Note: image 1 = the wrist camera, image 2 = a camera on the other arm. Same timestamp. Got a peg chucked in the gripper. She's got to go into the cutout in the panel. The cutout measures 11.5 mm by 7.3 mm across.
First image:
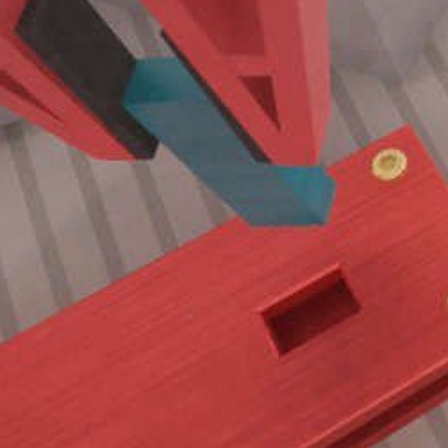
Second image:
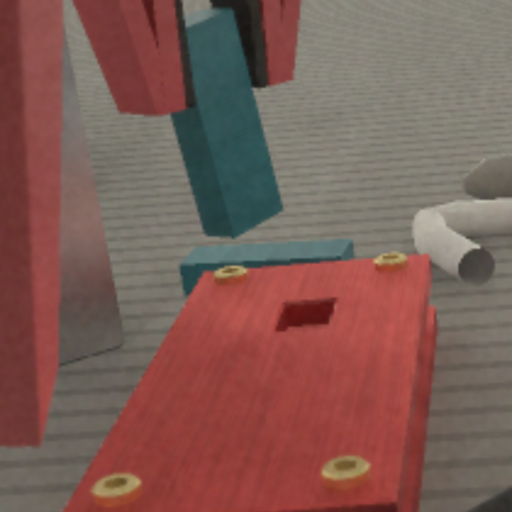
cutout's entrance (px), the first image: [308, 309]
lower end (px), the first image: [294, 206]
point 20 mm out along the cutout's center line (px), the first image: [251, 248]
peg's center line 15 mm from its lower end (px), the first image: [236, 145]
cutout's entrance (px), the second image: [304, 314]
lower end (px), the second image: [244, 222]
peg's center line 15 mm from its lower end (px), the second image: [216, 119]
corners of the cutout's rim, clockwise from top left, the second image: [284, 302], [335, 298], [326, 327], [272, 331]
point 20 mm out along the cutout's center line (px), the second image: [284, 173]
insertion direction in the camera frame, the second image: [0.09, 0.92, 0.37]
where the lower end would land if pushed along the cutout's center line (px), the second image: [257, 305]
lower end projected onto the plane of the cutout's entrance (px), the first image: [325, 245]
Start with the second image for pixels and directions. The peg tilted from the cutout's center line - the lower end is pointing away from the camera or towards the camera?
away
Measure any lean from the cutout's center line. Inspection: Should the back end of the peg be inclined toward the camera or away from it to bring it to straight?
The back end should be inclined 3° away from the camera.
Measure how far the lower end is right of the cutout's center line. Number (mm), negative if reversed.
-6.3
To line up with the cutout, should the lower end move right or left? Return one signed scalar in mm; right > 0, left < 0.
6.3
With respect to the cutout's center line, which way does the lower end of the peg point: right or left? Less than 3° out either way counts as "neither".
right
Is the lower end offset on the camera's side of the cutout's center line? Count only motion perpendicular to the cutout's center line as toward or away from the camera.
no
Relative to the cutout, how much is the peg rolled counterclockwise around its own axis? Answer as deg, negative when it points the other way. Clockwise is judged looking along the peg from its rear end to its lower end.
-35
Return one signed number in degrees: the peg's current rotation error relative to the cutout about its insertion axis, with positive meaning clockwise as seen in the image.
35
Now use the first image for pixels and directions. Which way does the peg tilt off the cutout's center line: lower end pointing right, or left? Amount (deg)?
6° right
